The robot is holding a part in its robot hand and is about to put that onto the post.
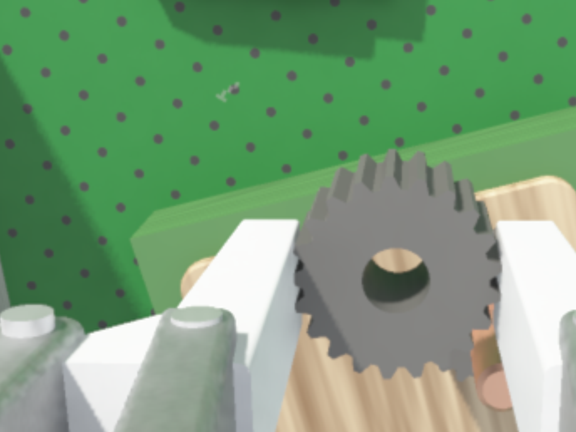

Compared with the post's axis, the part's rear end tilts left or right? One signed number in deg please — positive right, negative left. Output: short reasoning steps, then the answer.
Leading end at (397, 242)
10 mm back along its center line: (396, 264)
If it were straight, that would be at (397, 264)
The difference has a component of 0.6 px left
At about 7.73 px/mm, that's 0.6 / 7.73 = 0.1 mm
Its rear end leans asin(0.1 / 10) = 1° that way, so its leading end points right
Answer: -1
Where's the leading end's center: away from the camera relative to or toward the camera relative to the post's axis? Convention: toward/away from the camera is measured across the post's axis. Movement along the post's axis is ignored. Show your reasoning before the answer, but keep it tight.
Leading end at (397, 242), post at (503, 389)
Gap along the axis ≈ 7.6 mm
Pushed straight on, it lands at (398, 228)
Its miss has a component of 172.9 px toward the camera
Scale that way ≈ 6.35 px/mm
Offset = 172.9 / 6.35 = 27.2 mm
Answer: Toward
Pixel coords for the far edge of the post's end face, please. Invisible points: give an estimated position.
(505, 408)
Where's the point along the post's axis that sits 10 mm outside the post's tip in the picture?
(509, 417)
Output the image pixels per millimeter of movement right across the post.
6.6
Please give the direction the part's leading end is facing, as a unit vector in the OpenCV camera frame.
[0.02, -0.33, 0.94]
